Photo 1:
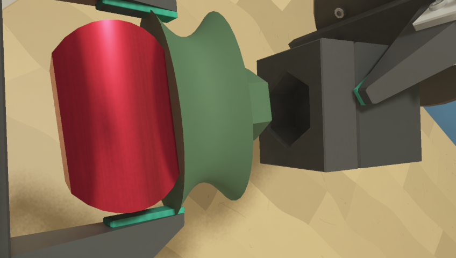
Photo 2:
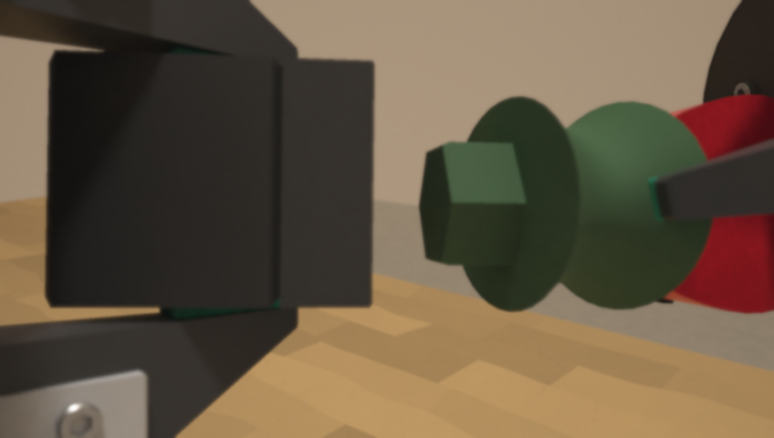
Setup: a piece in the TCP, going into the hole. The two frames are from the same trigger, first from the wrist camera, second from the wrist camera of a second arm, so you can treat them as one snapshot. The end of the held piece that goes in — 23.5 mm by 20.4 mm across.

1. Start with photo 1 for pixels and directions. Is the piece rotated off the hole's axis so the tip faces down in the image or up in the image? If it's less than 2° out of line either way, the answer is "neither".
Up
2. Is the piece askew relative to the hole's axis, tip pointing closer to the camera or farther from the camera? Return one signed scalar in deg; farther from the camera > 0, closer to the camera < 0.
+1
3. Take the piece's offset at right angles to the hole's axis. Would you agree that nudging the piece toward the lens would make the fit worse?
No
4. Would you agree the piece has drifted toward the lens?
No
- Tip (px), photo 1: [252, 104]
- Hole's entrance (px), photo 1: [286, 109]
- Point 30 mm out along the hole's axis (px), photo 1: [203, 109]
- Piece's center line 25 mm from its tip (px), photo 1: [180, 112]
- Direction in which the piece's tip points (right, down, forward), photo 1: [0.88, -0.13, 0.46]
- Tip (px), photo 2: [433, 204]
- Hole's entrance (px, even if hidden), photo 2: [366, 191]
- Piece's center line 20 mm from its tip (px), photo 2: [541, 205]
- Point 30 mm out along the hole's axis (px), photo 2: [534, 193]
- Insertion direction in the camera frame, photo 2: [-1.00, -0.01, -0.09]
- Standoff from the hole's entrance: 12 mm
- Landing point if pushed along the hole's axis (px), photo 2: [367, 203]
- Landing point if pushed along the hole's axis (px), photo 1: [282, 104]
